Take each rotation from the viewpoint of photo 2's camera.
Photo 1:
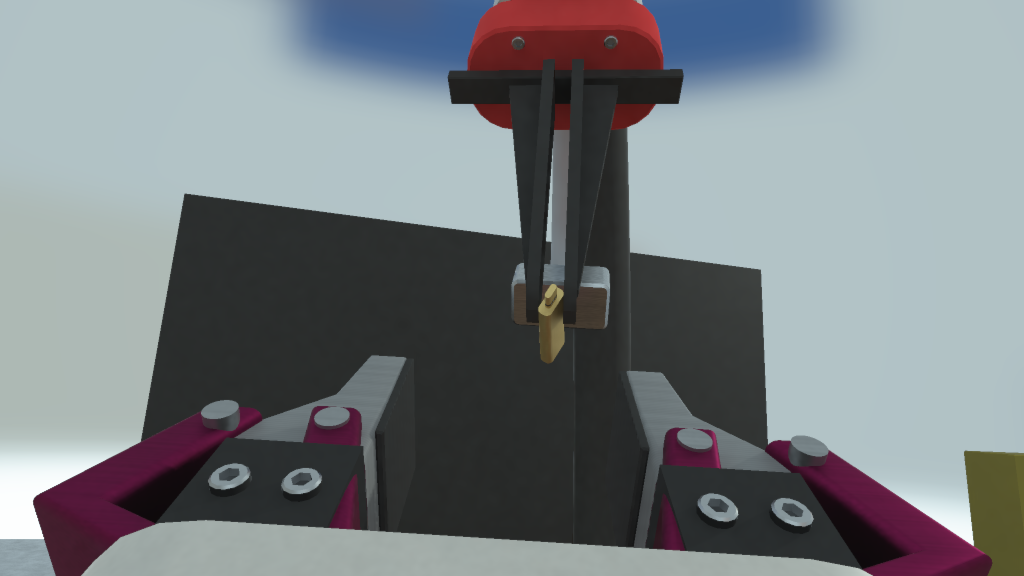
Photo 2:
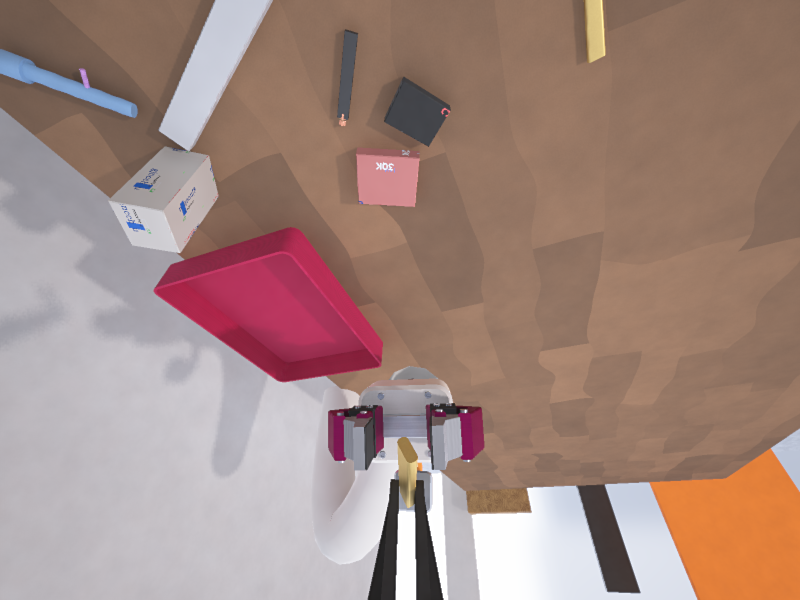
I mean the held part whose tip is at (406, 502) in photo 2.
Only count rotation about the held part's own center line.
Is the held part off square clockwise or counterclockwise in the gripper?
Counterclockwise

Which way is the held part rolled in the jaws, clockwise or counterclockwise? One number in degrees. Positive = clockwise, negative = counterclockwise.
-28
